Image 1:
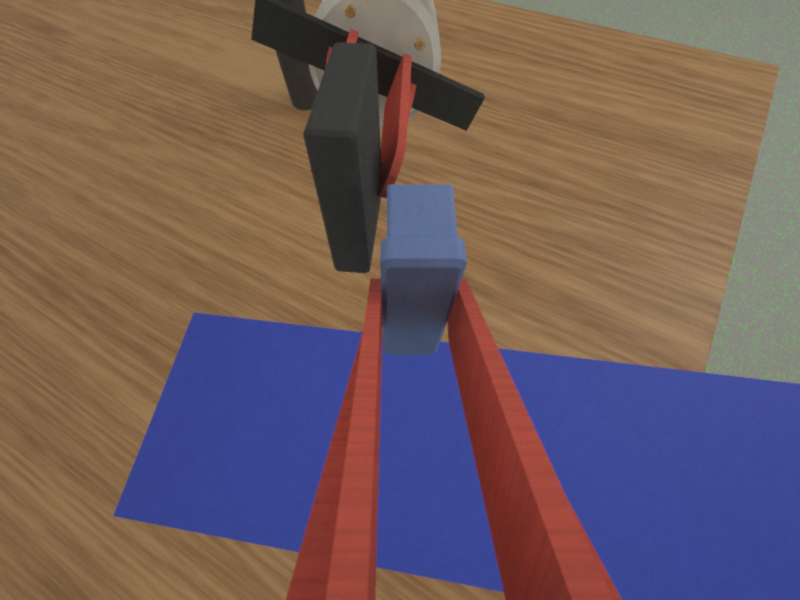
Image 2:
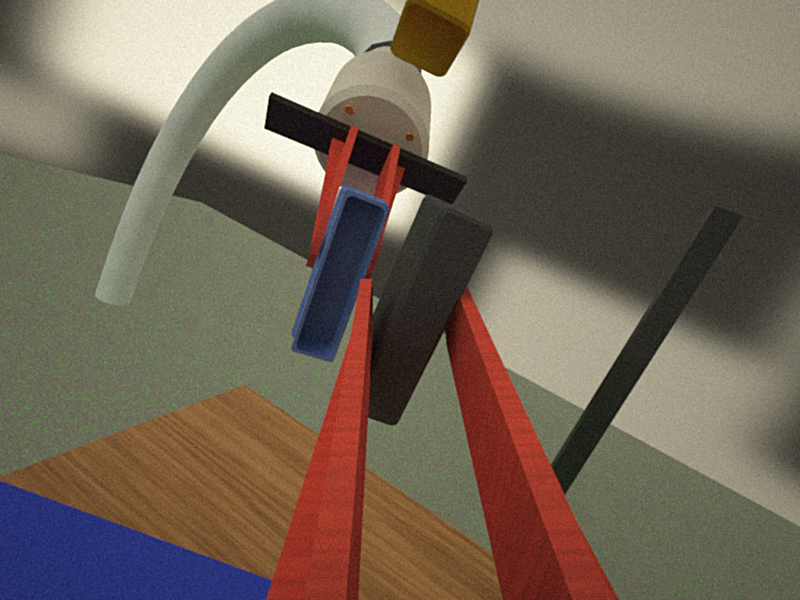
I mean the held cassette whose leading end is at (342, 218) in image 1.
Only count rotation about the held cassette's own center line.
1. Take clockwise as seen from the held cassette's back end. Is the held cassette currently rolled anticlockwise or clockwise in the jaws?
Clockwise
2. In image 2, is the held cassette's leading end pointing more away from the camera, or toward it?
Away
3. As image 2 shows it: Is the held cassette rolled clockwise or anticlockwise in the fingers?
Clockwise
